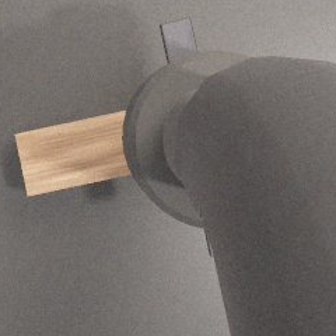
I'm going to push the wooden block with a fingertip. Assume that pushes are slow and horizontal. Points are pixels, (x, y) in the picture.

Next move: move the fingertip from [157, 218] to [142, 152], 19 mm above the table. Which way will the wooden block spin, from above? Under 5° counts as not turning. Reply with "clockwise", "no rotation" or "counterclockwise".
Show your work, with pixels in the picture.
In the picture, it goes mostly up.
The center of mass is at [85, 150].
The push's line passes right of the center of mass.
Pushing up, right of the center of mass, turns it counterclockwise.
Answer: counterclockwise
